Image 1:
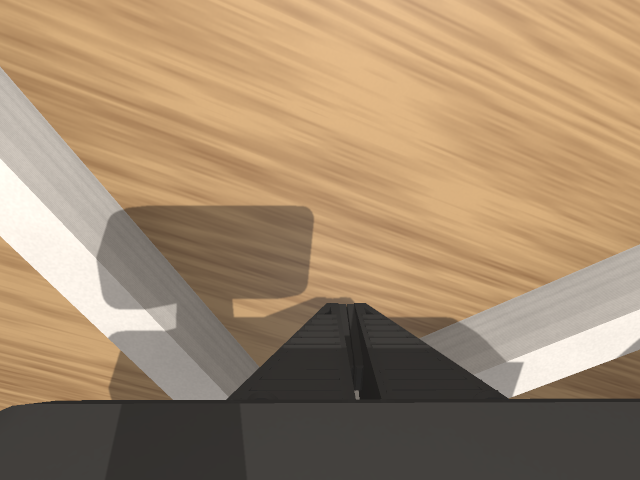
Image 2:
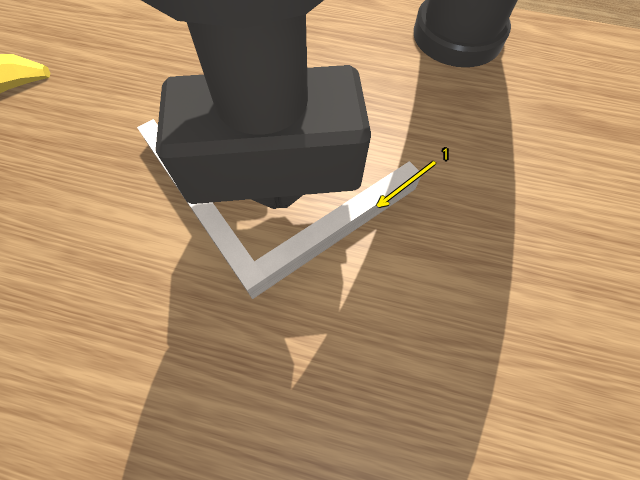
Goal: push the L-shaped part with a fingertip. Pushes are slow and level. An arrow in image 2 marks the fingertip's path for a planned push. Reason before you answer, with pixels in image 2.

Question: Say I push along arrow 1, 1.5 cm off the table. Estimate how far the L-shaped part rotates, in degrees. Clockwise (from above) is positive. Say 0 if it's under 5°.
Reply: Center of mass: (263, 211)
Path: (434, 162) to (378, 205)
Looking along the push, its line passes 5.2 cm left of the center of mass.
Pushing on the left turns it clockwise.
Answer: 9
